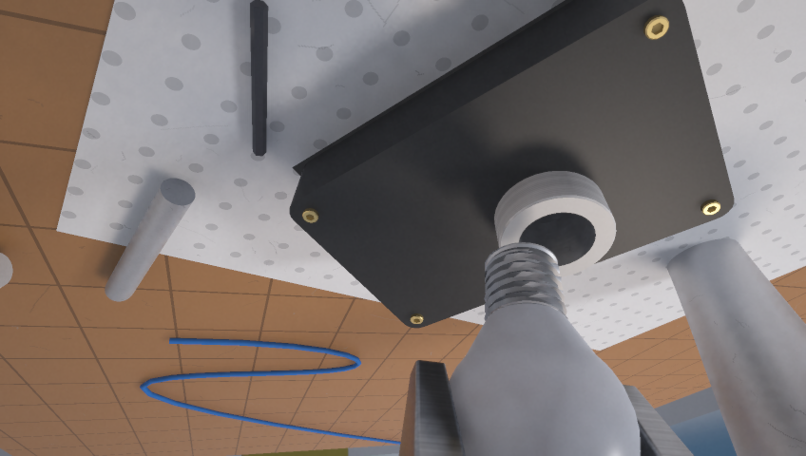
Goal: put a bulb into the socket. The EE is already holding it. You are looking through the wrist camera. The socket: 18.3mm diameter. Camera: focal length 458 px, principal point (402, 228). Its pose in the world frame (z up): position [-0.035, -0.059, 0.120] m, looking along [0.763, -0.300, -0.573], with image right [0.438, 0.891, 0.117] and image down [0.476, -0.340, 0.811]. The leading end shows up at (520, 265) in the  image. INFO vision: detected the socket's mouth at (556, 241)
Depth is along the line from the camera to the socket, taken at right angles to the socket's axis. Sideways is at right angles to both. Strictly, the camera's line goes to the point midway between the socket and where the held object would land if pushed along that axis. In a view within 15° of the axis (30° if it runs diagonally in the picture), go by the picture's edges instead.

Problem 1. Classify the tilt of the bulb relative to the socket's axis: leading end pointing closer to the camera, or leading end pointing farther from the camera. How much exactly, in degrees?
closer, 2°

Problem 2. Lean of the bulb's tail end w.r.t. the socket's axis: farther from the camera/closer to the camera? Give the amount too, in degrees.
farther, 2°

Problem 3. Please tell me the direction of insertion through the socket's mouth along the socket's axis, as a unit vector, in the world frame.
[0.27, 0.03, -0.96]

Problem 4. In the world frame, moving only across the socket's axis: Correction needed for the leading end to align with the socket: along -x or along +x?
+x

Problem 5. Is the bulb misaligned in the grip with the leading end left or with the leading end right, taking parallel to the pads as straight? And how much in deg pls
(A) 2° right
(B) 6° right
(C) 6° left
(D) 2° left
B

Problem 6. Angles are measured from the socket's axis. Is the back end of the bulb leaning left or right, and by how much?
Left, 6°

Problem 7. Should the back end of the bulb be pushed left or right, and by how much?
Right, 6°

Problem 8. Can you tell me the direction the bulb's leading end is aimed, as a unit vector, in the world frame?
[0.25, 0.13, -0.96]
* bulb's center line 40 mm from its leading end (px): (535, 443)
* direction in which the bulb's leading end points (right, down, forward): [0.12, -0.71, 0.70]
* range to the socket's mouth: 11.8 cm
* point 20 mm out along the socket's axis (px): (576, 306)
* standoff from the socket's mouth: 8.0 mm
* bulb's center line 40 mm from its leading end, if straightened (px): (558, 438)
